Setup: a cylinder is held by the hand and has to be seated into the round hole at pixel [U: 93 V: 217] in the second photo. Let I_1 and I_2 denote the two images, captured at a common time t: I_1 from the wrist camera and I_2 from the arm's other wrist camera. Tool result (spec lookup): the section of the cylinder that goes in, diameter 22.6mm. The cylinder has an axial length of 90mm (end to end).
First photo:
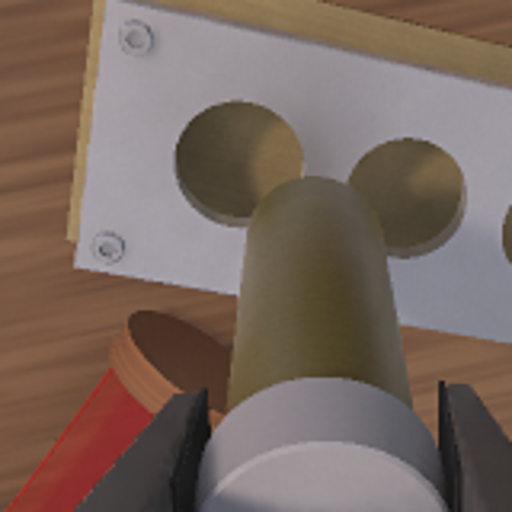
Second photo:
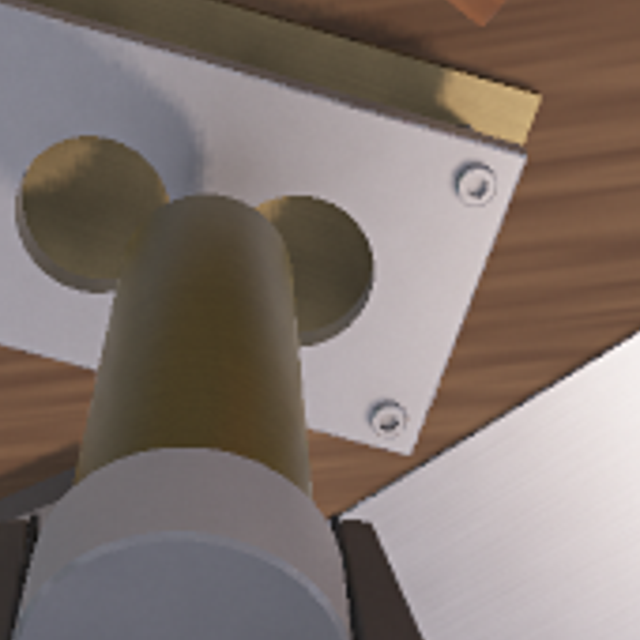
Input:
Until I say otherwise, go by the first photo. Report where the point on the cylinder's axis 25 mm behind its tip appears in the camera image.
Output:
(316, 301)
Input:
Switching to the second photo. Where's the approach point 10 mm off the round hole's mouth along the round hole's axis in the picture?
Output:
(83, 239)
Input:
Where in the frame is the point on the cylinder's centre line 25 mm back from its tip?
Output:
(201, 354)
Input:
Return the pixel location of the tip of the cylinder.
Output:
(206, 280)
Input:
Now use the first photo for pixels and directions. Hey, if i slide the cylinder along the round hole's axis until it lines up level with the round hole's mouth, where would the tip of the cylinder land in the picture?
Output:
(307, 200)
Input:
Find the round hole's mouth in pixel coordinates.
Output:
(406, 199)
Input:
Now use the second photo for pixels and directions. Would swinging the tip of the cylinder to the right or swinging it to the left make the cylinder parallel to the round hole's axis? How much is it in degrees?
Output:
3 degrees right
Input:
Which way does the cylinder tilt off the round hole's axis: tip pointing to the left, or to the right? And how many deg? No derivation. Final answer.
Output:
3 degrees left
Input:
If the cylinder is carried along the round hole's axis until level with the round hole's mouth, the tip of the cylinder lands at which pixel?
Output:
(217, 226)
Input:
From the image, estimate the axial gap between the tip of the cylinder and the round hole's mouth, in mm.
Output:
22.8
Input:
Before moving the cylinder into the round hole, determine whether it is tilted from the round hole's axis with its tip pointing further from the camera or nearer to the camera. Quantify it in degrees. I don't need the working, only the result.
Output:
1 degree further
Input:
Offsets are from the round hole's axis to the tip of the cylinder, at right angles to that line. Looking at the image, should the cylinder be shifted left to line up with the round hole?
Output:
Yes
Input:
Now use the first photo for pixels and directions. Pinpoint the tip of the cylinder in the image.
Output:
(315, 242)
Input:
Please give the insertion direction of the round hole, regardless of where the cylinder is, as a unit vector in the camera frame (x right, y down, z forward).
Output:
[-0.16, -0.48, 0.86]
